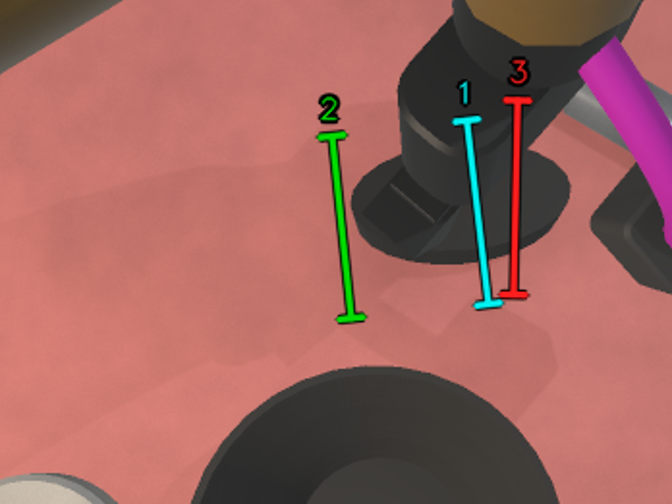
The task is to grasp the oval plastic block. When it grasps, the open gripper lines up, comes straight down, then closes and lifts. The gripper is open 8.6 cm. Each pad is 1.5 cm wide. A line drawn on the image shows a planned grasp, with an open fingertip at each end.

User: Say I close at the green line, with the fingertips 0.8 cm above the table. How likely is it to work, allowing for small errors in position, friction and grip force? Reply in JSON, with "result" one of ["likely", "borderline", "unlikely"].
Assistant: {"result": "unlikely"}
